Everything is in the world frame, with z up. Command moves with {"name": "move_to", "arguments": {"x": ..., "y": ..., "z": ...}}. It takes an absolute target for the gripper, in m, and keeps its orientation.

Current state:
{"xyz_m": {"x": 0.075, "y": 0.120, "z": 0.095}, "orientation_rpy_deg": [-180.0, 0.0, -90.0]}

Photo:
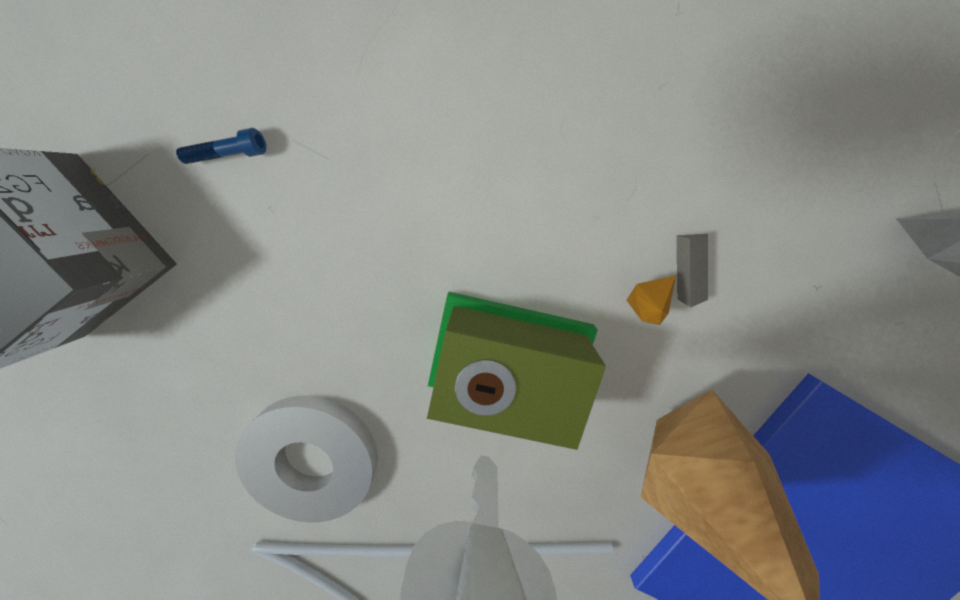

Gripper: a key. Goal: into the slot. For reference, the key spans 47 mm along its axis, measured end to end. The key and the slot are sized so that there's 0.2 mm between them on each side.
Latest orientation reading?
[-180.0, 0.0, -90.0]
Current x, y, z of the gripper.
{"x": 0.075, "y": 0.120, "z": 0.095}
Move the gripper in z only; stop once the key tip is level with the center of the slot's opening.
{"name": "move_to", "arguments": {"x": 0.075, "y": 0.120, "z": 0.060}}
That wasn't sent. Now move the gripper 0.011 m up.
{"name": "move_to", "arguments": {"x": 0.075, "y": 0.120, "z": 0.106}}
